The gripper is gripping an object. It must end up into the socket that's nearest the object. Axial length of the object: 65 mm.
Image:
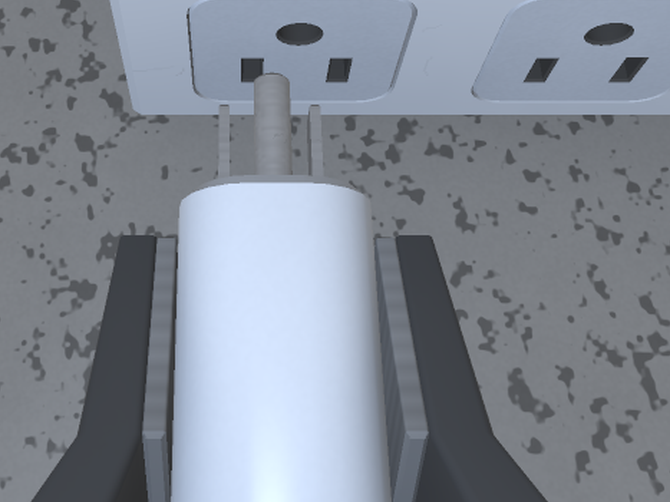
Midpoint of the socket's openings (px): (297, 54)
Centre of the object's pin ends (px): (270, 97)
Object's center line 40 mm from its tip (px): (275, 403)
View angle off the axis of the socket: 63°
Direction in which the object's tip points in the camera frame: [0.00, -0.87, 0.50]
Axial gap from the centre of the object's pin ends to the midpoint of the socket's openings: 7 mm
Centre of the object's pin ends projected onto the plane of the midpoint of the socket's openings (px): (269, 54)
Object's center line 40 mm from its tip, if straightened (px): (275, 403)
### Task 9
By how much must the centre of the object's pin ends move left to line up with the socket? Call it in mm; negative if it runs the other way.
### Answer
-4
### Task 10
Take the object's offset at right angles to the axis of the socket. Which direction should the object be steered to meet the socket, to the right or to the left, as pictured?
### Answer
It should be steered to the right.
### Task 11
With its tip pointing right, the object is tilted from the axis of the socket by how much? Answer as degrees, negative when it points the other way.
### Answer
0
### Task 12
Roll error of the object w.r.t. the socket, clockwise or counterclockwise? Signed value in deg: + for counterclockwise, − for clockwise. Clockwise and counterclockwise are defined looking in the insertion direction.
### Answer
0
